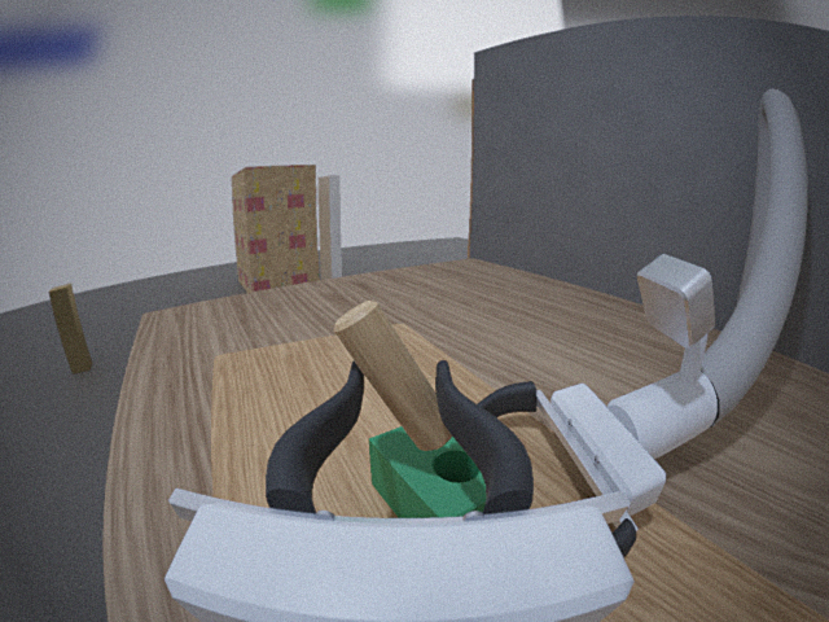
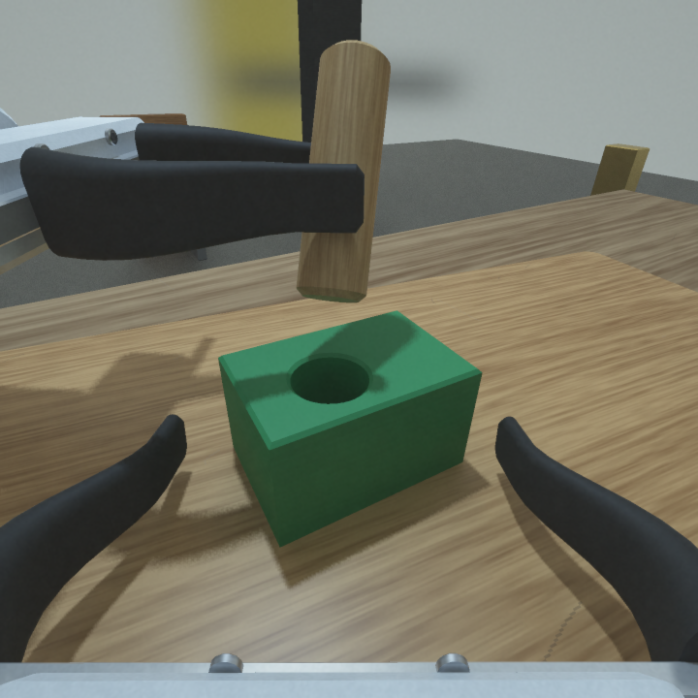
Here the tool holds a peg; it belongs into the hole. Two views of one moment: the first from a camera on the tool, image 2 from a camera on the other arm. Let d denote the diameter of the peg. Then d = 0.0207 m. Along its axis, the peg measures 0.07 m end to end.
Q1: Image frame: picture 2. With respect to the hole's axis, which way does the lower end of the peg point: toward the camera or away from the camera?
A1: Toward
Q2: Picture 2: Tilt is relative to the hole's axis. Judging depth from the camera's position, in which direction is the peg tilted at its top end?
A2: Away from the camera's position
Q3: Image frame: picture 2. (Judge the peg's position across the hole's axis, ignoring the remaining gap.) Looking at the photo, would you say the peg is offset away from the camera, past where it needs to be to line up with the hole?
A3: Yes
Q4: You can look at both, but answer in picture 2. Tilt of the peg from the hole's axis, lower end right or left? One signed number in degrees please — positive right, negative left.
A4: -6
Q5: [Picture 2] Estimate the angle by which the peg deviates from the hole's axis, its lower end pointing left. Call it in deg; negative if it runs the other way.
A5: +6
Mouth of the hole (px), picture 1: (457, 464)
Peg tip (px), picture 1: (437, 436)
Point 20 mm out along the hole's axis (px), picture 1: (461, 435)
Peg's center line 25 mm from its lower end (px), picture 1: (410, 397)
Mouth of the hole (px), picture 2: (329, 376)
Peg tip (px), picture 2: (330, 299)
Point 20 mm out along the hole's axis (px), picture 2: (329, 316)
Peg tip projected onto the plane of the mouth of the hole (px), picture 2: (331, 355)
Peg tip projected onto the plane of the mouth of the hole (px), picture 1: (435, 466)
